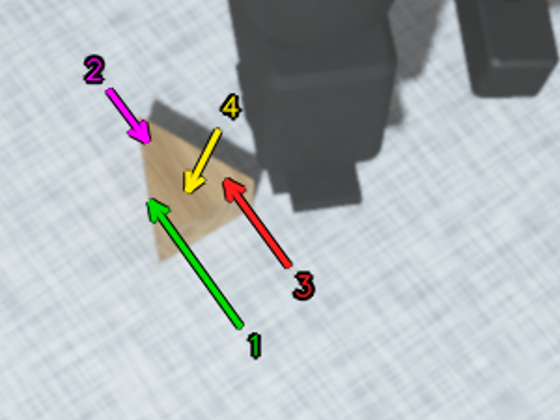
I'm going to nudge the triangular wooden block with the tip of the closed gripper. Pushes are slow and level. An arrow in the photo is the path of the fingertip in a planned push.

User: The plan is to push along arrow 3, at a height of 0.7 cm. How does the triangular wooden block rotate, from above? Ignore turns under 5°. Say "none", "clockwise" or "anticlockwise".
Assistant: anticlockwise
